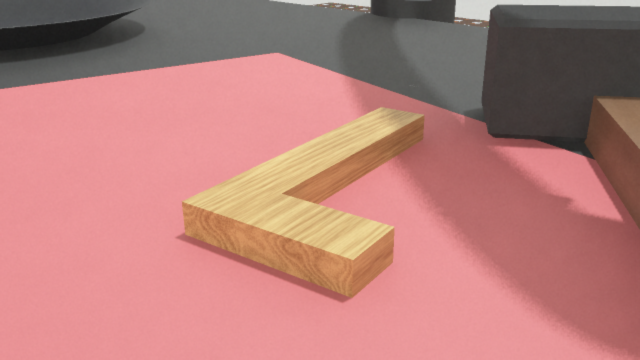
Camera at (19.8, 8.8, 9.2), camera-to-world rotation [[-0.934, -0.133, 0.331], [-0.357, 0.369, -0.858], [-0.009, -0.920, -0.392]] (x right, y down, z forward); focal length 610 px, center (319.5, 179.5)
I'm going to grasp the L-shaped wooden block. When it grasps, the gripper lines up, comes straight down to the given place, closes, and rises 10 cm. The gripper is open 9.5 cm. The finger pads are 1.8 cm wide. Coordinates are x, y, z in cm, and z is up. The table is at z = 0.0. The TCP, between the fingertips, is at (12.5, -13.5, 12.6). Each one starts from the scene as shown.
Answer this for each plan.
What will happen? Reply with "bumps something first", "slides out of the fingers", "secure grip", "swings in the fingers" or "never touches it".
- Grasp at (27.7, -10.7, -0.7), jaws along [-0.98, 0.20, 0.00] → bumps something first
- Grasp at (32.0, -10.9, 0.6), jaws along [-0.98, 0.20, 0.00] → bumps something first
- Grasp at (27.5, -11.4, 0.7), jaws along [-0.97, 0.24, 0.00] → secure grip
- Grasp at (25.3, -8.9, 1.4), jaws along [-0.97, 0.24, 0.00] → never touches it
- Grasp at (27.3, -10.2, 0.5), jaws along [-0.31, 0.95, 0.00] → bumps something first
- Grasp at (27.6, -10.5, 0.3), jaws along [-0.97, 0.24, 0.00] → secure grip
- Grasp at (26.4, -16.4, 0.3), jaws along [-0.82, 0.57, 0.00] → secure grip
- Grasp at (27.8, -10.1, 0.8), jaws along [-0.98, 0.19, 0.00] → secure grip
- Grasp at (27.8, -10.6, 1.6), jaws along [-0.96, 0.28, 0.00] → never touches it
